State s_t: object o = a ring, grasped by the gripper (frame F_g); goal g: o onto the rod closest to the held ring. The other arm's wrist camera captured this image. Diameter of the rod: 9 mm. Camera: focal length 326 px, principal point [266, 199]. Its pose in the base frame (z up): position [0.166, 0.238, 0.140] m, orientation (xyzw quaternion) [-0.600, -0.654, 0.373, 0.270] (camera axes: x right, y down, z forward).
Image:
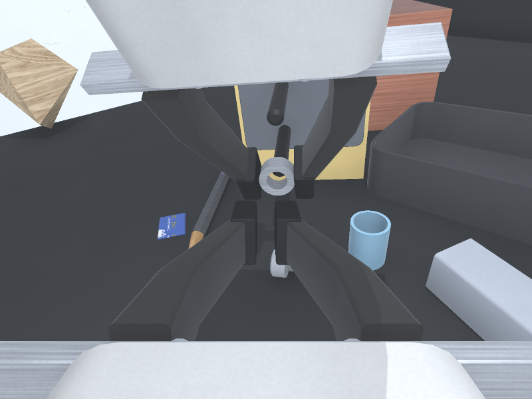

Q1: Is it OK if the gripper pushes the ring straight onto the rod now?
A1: Yes. It's lined up and straight, so slide it straight on.
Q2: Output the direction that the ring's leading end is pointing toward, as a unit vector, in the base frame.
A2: [-1.00, -0.03, 0.00]
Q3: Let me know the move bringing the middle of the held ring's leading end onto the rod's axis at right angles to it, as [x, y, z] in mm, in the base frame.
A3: [0.0, 0.5, -0.9]
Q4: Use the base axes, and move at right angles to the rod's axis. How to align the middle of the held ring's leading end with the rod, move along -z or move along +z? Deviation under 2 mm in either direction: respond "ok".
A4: ok
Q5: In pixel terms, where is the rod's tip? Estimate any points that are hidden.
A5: [279, 171]
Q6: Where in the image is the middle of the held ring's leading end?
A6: [278, 171]
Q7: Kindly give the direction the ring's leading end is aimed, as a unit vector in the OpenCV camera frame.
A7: [0.10, -0.58, 0.81]
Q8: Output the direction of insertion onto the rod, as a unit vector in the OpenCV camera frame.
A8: [0.10, -0.58, 0.81]
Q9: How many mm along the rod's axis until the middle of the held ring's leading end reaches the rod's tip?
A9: 1.5 mm
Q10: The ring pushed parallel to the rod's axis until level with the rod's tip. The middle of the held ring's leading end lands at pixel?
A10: [278, 170]
